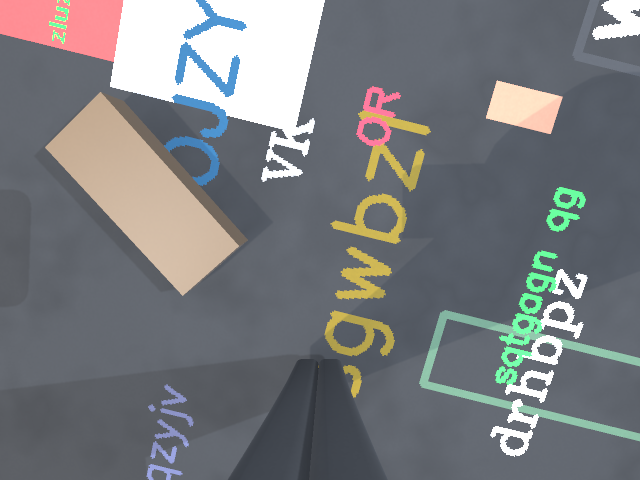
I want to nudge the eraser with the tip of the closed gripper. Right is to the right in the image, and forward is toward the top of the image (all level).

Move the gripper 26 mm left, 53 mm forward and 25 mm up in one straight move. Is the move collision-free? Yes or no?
Yes

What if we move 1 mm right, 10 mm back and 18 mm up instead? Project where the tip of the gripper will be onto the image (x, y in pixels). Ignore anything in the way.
[318, 448]

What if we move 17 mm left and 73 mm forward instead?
[254, 122]

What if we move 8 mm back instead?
[319, 402]
